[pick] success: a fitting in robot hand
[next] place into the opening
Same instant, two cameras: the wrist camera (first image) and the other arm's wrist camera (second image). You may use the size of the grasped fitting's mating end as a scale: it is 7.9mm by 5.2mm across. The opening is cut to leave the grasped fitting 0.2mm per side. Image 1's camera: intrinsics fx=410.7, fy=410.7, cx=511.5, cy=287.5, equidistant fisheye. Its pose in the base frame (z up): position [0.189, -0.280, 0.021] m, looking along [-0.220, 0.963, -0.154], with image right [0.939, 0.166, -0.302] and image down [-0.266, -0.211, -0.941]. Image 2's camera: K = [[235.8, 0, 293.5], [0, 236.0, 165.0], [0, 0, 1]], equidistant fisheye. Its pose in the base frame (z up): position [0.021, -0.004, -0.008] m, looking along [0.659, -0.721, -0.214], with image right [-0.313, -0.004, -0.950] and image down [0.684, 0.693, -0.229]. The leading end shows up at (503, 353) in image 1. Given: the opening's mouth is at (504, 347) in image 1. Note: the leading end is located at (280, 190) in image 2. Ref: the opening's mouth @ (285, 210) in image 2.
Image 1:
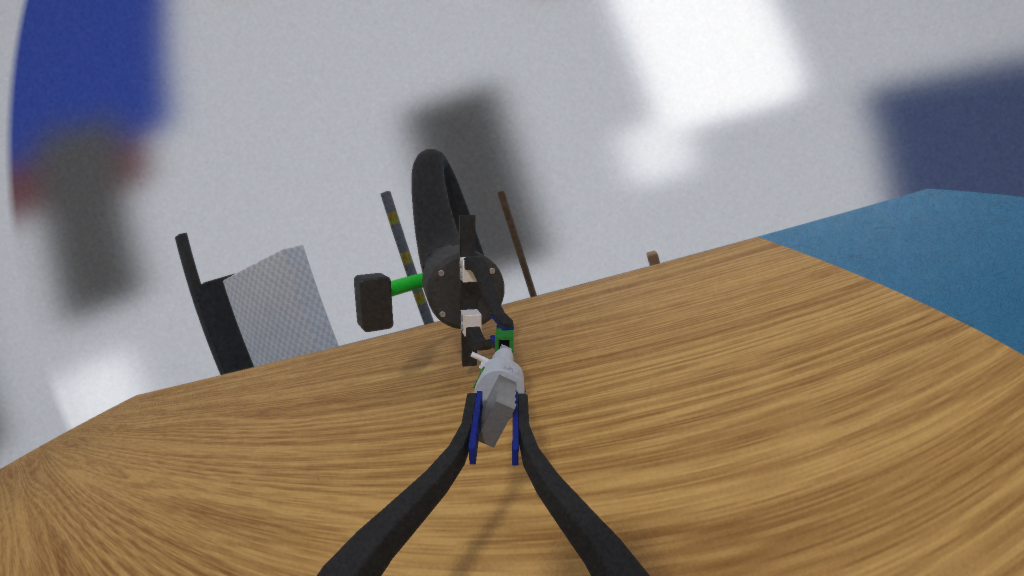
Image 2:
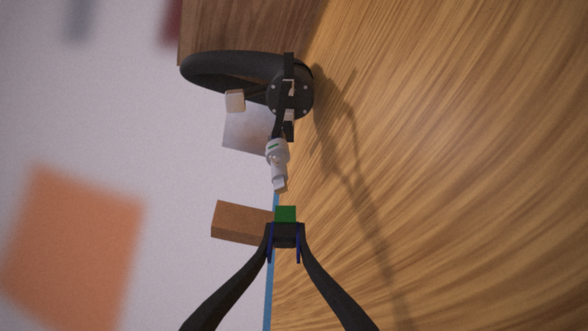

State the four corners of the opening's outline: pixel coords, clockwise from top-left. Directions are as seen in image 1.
(498, 339), (509, 339), (509, 354), (498, 354)
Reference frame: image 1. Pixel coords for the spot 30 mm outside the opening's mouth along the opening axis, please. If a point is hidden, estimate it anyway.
(502, 370)
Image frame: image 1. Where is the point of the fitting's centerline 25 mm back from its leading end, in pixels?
(501, 369)
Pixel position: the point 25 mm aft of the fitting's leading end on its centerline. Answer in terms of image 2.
(278, 168)
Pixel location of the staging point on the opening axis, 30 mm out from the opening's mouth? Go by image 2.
(287, 179)
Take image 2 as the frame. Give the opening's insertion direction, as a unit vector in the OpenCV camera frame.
[0.00, 0.57, -0.82]
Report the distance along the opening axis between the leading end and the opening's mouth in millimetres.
18.1 mm
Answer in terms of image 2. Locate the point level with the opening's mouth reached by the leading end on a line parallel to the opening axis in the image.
(279, 210)
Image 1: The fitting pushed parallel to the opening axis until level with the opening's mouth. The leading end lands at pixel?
(504, 340)
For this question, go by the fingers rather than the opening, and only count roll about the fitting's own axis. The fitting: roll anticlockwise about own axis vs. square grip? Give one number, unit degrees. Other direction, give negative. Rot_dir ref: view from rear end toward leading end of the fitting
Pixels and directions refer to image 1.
-25
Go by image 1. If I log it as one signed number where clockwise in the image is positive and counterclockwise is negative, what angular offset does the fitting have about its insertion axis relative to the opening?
25°
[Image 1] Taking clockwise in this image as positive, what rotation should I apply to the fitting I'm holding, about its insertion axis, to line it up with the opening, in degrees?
-25°
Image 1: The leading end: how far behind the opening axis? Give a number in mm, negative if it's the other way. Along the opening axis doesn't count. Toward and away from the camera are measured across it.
-3.7
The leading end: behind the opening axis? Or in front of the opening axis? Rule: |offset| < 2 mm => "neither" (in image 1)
In front
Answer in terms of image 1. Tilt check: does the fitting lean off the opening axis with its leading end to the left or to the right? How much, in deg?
1 degree right
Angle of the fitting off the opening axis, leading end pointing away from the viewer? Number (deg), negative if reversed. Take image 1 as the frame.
6
